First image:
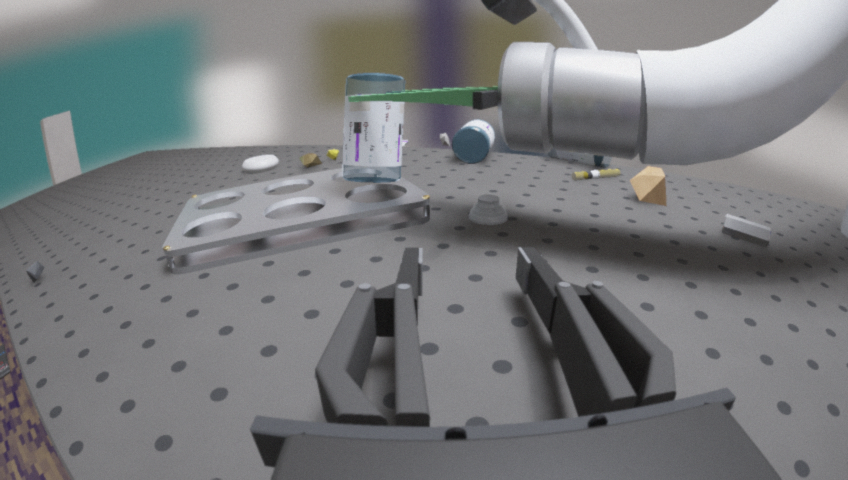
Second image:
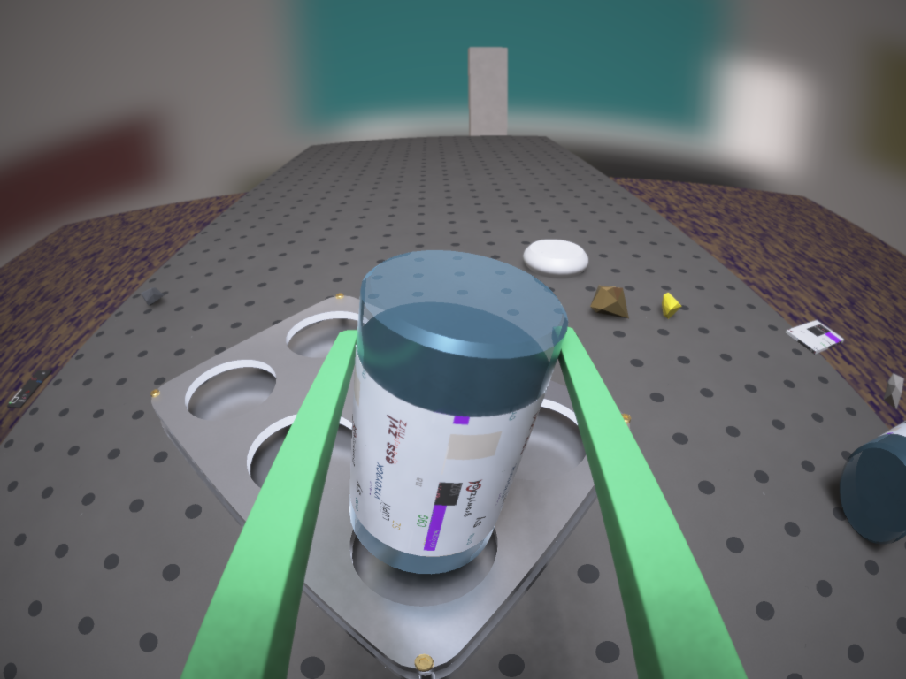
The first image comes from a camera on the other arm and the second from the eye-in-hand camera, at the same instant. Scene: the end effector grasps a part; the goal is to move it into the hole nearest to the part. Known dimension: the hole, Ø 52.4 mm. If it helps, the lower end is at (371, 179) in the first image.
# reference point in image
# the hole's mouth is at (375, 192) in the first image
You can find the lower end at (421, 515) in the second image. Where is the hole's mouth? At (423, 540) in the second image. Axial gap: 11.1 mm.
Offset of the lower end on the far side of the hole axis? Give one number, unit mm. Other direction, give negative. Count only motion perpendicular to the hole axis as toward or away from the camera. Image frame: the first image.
2.0

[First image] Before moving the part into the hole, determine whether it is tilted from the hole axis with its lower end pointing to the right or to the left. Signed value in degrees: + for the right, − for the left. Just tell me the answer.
-6

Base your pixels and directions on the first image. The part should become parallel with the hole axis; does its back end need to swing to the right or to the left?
Left

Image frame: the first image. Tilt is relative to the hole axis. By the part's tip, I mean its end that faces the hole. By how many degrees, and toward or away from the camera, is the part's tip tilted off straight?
9 degrees, toward the camera.

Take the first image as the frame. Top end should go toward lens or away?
toward

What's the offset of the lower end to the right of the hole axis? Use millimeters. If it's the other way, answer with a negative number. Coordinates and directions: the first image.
-2.8
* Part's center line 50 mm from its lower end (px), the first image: (373, 119)
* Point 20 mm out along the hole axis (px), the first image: (374, 169)
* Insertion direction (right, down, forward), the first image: [0.04, 0.91, 0.42]
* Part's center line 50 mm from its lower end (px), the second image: (443, 406)
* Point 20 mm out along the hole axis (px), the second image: (419, 507)
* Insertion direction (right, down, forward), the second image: [0.02, 0.84, 0.54]
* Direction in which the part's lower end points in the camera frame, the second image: [-0.16, 0.83, 0.54]
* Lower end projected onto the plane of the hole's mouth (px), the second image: (423, 533)
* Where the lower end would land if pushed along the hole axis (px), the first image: (372, 192)

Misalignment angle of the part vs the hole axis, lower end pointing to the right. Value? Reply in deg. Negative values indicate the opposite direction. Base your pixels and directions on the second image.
-11

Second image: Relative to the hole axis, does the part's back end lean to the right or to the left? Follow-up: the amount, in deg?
Right, 11°
